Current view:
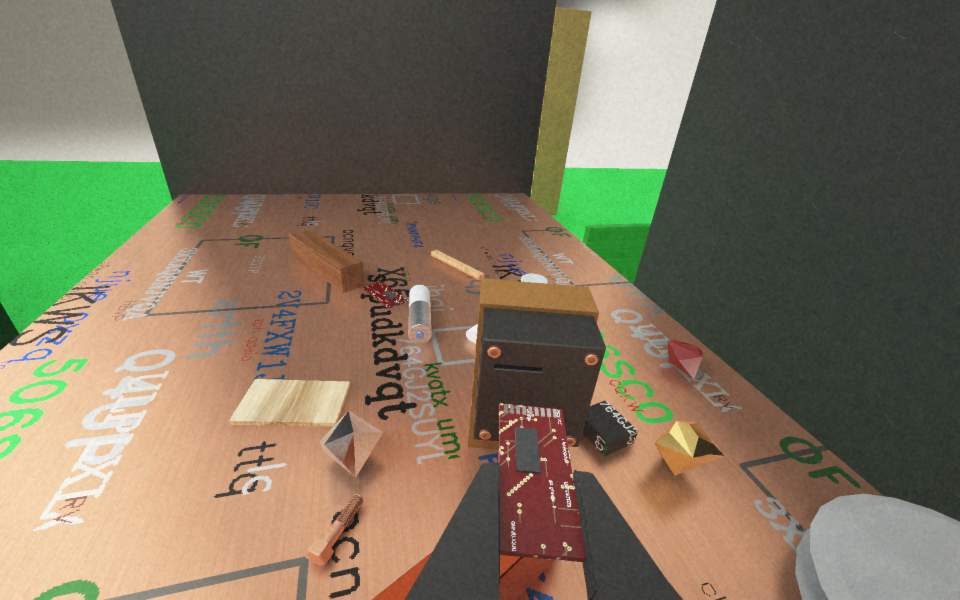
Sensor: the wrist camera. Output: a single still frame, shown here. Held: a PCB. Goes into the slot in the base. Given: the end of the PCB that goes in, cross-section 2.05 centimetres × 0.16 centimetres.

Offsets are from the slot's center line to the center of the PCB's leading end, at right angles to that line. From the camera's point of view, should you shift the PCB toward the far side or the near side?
The far side
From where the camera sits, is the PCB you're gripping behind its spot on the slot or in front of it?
In front
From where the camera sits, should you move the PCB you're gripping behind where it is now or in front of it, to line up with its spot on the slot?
Behind
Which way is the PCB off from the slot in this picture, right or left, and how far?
Right, 3 mm
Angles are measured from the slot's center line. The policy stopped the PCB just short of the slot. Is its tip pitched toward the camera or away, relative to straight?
Its tip is pitched toward the camera.
